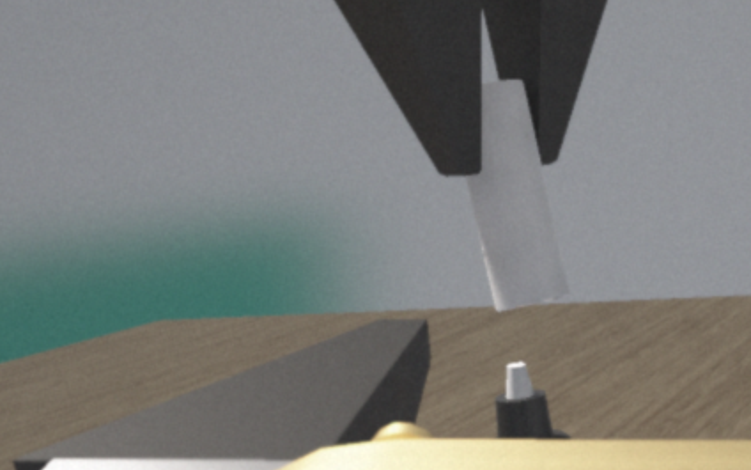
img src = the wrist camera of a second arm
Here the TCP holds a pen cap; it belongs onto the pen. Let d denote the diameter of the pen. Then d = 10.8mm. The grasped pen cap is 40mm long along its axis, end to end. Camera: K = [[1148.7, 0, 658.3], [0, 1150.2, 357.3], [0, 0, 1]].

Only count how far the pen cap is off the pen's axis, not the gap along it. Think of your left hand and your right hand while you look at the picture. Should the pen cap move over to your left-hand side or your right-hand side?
It should move over to the left-hand side.
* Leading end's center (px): [533, 303]
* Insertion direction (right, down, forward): [0.10, 0.97, 0.20]
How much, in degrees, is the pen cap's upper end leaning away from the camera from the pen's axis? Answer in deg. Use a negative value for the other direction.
6.6
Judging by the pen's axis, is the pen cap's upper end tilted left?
Yes
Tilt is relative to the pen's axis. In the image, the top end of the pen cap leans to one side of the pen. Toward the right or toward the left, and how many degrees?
Toward the left, 5.6°
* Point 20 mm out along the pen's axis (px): [502, 261]
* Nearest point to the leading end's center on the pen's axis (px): [508, 303]
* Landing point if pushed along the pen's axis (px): [541, 366]
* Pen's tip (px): [516, 365]
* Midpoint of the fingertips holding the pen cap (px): [500, 170]
